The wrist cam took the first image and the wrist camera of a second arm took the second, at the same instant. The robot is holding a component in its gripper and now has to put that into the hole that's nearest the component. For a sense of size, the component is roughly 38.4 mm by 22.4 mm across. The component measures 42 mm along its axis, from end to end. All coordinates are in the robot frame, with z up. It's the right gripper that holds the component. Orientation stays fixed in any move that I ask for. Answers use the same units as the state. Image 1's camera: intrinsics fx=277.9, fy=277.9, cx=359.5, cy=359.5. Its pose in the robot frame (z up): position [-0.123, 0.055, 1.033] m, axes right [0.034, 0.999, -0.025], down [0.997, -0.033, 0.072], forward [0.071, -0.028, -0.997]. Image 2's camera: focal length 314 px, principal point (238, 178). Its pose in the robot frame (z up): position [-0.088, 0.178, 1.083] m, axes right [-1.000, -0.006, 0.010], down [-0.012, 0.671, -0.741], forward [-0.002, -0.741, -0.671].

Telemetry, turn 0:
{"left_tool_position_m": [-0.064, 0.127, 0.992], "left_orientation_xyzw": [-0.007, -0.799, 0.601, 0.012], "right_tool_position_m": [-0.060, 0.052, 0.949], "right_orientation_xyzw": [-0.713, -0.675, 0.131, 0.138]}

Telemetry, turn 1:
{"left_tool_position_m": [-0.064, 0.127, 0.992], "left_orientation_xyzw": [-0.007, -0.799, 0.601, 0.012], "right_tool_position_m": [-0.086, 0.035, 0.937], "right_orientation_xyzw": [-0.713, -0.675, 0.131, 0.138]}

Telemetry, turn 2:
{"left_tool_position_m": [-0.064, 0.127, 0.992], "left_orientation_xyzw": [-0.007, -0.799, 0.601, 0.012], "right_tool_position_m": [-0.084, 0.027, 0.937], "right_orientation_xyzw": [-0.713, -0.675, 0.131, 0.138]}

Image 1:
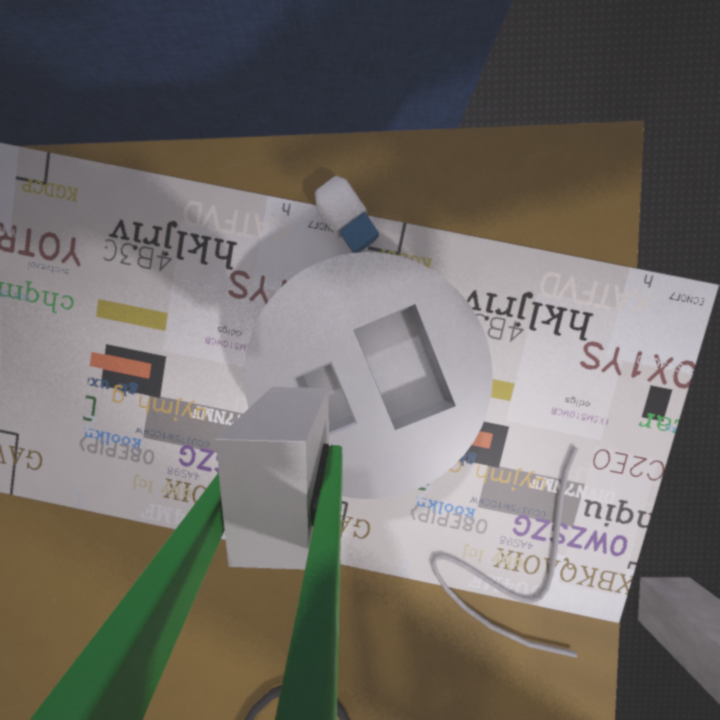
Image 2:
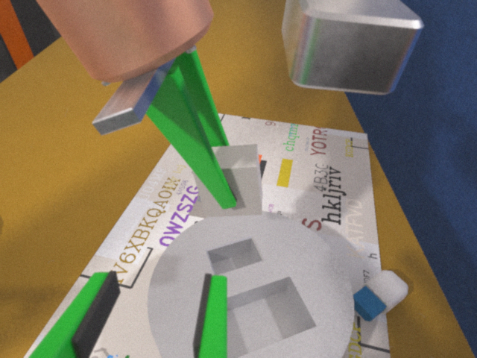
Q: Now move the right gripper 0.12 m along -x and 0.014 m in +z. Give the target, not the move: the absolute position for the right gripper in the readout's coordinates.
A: [-0.204, 0.027, 0.951]
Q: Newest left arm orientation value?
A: [-0.007, -0.799, 0.601, 0.012]
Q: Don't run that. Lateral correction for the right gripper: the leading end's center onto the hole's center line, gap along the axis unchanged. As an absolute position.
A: [-0.084, 0.027, 0.937]
